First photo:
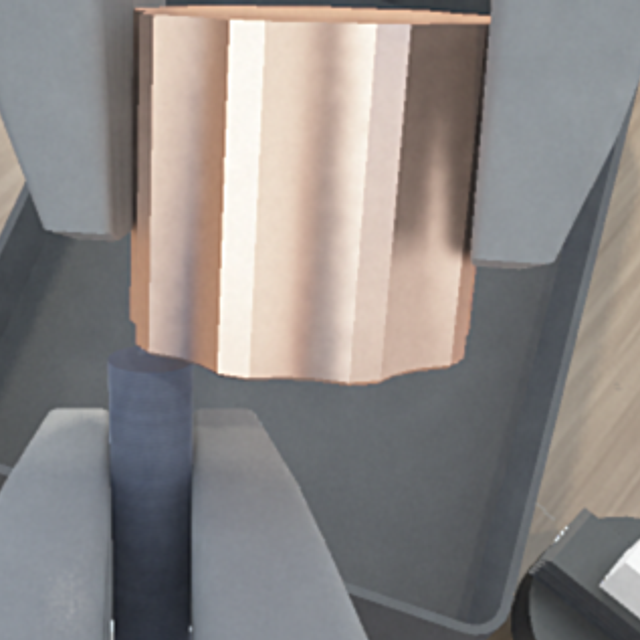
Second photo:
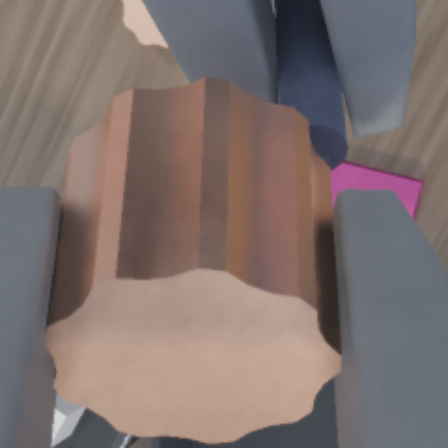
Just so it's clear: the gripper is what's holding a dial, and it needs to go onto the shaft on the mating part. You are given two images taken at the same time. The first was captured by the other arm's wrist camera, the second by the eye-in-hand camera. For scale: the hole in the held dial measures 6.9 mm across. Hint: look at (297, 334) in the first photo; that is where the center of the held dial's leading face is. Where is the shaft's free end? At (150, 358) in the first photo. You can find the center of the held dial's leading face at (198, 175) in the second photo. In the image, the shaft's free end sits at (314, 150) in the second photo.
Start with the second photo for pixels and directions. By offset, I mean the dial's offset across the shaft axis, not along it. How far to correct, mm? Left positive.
-11.3 mm

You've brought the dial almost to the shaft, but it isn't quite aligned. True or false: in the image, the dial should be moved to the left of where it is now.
False

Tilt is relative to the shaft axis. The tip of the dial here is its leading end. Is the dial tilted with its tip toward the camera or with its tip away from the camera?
It's tilted 2.2° with its tip toward the camera.

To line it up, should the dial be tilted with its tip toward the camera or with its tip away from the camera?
Tilt it 2.2° with its tip away from the camera.

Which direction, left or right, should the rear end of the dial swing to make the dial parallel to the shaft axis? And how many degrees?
0.6° right

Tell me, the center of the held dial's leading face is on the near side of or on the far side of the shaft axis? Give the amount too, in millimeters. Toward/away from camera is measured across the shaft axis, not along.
0.4 mm to the far side
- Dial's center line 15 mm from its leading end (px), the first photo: (309, 127)
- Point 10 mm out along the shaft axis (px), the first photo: (149, 230)
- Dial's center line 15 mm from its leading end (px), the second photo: (194, 295)
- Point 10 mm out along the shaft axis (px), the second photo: (318, 223)
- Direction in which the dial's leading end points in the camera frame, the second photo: [0.02, -0.76, 0.65]
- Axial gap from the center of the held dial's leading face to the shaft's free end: 2.8 mm
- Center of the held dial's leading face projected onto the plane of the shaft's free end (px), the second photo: (199, 155)
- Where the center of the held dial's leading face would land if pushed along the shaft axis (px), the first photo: (296, 369)

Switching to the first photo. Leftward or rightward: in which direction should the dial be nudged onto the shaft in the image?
Leftward

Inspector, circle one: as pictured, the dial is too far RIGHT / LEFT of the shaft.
Right

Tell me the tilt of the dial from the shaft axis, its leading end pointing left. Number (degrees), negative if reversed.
1.1
